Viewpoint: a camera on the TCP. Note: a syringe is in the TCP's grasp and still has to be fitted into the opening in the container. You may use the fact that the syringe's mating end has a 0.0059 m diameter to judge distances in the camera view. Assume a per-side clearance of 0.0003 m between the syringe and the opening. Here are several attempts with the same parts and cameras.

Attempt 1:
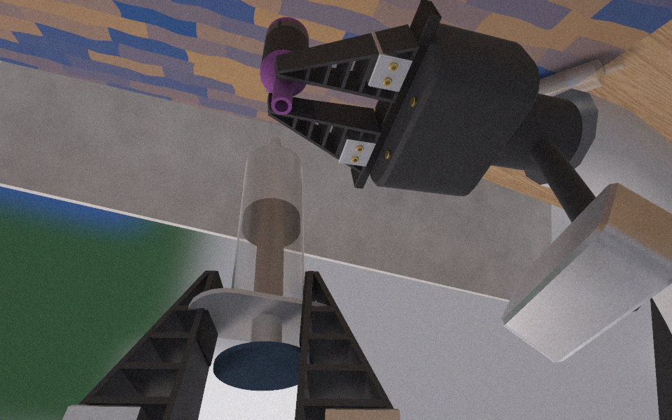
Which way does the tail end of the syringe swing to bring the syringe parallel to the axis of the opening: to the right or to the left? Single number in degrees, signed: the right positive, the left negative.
-2

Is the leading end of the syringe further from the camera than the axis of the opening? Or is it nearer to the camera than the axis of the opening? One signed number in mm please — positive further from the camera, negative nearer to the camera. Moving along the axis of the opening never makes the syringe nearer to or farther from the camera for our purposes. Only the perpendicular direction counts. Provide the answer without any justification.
4

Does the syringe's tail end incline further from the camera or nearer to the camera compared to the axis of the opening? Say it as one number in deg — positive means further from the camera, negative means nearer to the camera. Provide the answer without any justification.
0
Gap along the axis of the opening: 22 mm

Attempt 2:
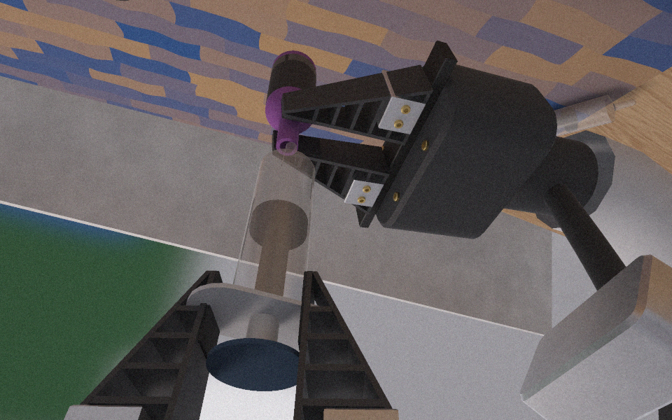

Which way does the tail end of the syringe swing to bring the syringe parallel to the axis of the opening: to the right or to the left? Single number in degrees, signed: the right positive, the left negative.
2

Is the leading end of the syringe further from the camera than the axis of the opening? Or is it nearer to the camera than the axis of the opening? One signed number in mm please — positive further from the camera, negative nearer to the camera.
-1

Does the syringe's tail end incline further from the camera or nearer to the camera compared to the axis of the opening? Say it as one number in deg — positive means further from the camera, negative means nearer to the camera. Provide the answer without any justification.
0
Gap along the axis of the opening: 0 mm
